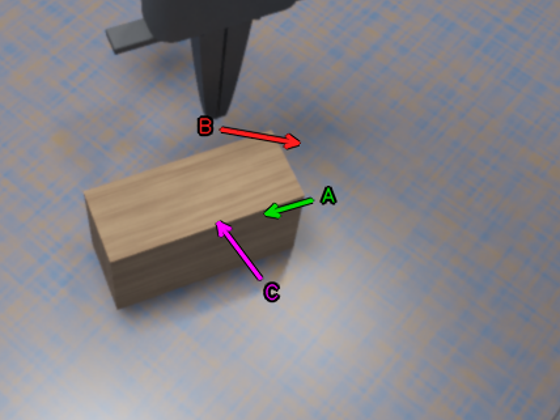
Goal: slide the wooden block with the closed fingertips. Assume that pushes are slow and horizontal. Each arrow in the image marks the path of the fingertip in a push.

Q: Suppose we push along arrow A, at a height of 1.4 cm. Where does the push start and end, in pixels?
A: From (311, 200) to (266, 213)

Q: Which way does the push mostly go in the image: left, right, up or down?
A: left

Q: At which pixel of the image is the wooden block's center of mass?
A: (193, 220)

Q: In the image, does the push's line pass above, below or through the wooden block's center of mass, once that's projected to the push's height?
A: Through it

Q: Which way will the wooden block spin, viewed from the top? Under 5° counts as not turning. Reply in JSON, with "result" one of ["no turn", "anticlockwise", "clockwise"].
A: {"result": "no turn"}
